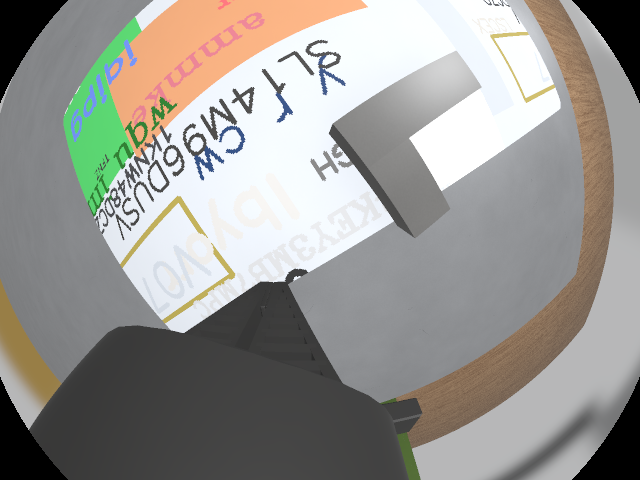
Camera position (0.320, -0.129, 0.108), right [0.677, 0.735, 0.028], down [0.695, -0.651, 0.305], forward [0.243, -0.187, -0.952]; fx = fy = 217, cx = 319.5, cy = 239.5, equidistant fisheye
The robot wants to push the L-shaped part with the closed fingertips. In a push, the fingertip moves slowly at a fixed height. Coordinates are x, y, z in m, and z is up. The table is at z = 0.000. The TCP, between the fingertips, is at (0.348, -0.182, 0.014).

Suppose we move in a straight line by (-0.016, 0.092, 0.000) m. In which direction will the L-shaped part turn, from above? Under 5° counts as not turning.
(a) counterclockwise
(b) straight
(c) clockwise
b

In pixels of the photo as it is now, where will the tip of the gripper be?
(395, 137)
